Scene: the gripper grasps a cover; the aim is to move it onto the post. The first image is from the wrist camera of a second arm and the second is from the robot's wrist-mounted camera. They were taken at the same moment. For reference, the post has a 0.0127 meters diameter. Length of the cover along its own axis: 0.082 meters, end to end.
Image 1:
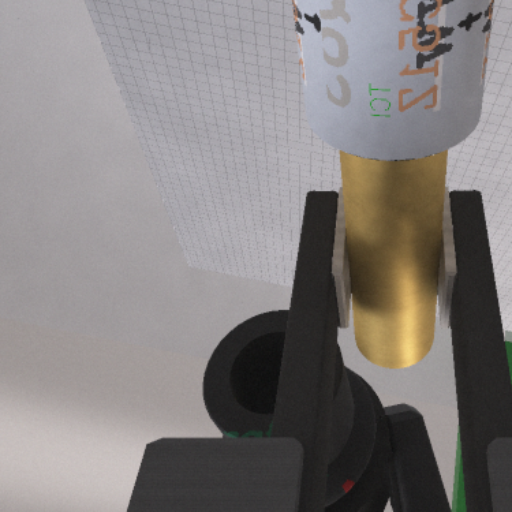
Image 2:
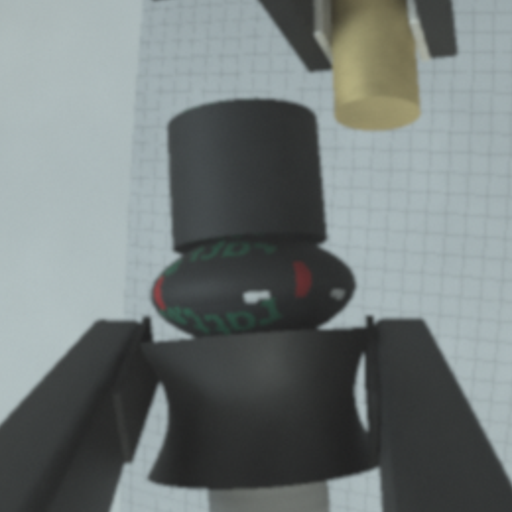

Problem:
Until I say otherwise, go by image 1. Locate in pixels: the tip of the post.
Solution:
(394, 332)

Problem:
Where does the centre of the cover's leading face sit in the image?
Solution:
(272, 370)

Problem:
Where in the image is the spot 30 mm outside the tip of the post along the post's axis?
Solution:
(394, 423)

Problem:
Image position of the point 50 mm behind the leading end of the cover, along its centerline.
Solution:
(319, 471)

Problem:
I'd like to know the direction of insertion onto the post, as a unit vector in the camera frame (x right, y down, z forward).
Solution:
[-0.01, -0.76, -0.65]

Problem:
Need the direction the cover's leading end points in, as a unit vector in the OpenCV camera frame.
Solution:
[-0.06, -0.68, -0.73]

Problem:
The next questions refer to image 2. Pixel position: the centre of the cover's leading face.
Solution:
(241, 122)

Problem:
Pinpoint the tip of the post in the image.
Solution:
(377, 114)

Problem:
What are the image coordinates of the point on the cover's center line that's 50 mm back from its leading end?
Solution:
(266, 475)

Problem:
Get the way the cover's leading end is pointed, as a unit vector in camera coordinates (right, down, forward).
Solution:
[-0.07, -0.98, 0.18]

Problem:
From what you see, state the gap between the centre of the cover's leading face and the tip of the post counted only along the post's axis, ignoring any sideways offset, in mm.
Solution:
1.4 mm

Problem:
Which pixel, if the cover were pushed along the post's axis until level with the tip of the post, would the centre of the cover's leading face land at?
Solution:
(242, 113)

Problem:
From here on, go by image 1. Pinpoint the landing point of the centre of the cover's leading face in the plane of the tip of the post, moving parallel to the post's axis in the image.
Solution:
(271, 365)

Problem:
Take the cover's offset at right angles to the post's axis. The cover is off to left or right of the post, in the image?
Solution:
Left

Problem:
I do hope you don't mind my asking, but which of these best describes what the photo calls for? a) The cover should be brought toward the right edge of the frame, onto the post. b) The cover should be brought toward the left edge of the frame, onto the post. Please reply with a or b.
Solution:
a

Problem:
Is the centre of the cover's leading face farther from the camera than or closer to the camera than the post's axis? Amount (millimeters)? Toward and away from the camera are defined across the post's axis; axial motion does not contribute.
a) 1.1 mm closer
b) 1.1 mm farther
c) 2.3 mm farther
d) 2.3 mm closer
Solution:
d

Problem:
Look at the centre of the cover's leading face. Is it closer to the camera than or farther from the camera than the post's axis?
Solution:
closer

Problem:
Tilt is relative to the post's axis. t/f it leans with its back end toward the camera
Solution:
false

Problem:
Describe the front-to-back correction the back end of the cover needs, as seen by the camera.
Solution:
Leaning toward the camera

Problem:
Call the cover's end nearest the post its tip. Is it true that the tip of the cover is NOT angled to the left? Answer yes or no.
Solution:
no

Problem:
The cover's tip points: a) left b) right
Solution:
a

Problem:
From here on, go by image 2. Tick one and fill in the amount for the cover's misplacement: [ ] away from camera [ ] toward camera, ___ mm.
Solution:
Toward camera, 1.1 mm

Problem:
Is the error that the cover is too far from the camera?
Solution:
No
